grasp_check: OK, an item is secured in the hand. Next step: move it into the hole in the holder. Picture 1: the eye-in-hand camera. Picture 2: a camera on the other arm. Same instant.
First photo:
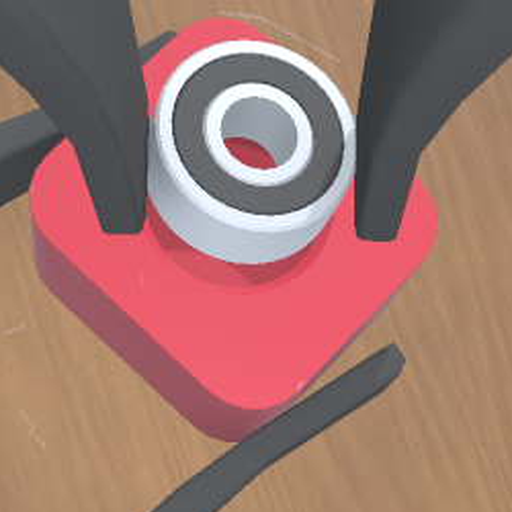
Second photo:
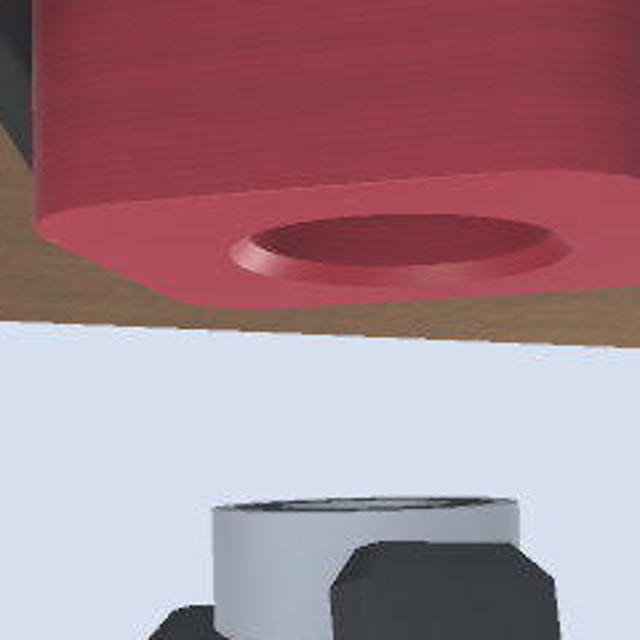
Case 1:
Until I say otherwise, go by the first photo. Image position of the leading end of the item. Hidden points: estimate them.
(241, 171)
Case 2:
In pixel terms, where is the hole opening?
(235, 197)
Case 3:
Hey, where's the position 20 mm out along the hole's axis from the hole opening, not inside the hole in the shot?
(266, 105)
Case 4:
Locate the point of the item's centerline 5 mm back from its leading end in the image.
(254, 143)
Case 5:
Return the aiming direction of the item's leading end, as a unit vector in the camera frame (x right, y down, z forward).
[-0.24, 0.22, 0.95]
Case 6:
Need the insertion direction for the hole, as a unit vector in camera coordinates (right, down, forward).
[-0.16, 0.16, 0.97]
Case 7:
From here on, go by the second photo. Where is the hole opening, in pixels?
(400, 253)
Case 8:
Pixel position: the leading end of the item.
(365, 504)
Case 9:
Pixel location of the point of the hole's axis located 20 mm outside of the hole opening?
(407, 598)
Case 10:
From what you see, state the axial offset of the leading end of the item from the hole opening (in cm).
1.47 cm
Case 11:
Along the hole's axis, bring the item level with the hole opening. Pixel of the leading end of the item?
(360, 242)
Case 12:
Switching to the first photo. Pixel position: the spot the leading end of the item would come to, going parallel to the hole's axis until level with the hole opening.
(221, 232)
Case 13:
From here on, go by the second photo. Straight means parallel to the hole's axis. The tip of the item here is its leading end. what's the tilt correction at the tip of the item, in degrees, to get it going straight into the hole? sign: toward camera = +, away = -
-6.1°
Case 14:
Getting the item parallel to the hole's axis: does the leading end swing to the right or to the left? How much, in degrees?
right, 0.3°
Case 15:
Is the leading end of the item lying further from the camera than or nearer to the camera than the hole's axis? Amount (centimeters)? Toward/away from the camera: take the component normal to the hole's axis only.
nearer, 0.32 cm
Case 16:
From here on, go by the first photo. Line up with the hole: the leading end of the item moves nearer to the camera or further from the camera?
further
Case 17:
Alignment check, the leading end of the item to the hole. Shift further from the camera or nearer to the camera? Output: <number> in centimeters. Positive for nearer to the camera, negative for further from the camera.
-0.39
